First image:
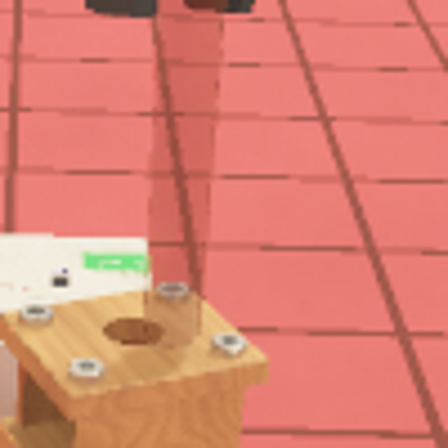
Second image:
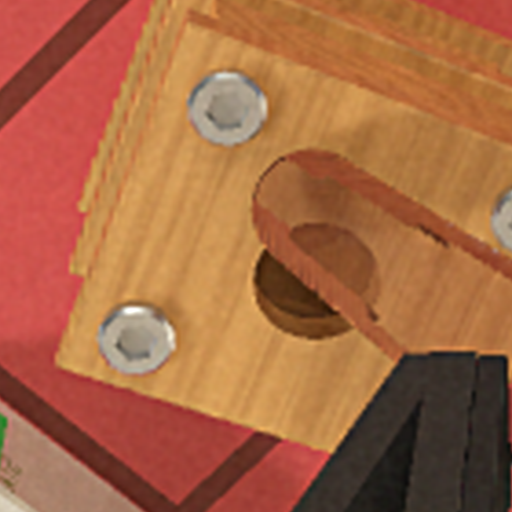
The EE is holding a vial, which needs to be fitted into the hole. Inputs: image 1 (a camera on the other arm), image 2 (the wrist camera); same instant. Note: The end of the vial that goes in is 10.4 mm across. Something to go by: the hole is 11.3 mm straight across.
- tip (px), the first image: [171, 331]
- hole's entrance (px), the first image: [133, 331]
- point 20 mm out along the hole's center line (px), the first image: [139, 231]
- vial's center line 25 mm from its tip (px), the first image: [178, 221]
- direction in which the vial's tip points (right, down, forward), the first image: [-0.01, 0.73, 0.69]
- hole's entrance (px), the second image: [316, 281]
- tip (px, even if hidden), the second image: [308, 206]
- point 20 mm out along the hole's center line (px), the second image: [331, 373]
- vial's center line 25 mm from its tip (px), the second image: [389, 265]
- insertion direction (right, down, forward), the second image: [-0.19, -0.41, 0.89]
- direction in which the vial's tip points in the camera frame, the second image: [-0.38, -0.25, 0.89]
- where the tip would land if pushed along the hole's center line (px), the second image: [306, 195]
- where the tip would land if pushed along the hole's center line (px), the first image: [170, 345]
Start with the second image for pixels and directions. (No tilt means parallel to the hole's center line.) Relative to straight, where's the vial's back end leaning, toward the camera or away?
It's leaning toward the camera.
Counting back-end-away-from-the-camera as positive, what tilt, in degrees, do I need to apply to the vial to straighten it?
7 degrees
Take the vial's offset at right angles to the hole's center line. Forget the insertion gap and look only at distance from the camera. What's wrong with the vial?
Too close to the camera.
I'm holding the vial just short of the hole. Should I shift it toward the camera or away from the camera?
I should shift it away from the camera.
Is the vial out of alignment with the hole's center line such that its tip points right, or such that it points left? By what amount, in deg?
12 degrees left
